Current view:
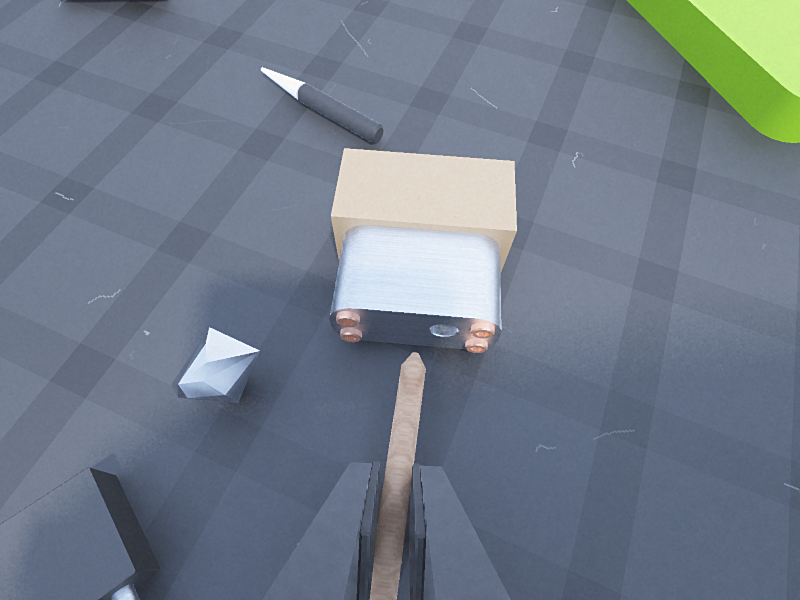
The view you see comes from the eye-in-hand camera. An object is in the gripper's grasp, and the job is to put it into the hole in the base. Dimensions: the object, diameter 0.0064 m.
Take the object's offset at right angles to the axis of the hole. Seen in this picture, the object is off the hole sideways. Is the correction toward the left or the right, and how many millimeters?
Toward the right, 7.2 mm
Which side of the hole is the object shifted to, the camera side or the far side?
The camera side, 2.4 mm.
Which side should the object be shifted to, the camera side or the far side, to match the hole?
The far side, 2.4 mm.
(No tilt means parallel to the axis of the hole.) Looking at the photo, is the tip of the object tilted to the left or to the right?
To the right.
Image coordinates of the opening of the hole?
(443, 330)
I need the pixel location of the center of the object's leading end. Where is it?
(415, 353)
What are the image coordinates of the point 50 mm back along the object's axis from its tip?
(385, 569)
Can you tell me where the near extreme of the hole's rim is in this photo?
(444, 324)
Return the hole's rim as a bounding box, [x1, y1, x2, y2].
[430, 324, 457, 336]
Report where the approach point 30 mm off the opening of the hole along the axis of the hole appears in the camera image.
(438, 441)
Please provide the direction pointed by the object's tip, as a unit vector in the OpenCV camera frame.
[0.14, -0.87, 0.47]
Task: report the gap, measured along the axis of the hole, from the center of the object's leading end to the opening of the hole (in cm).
0.84 cm
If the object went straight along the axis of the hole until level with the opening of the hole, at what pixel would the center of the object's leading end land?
(417, 325)
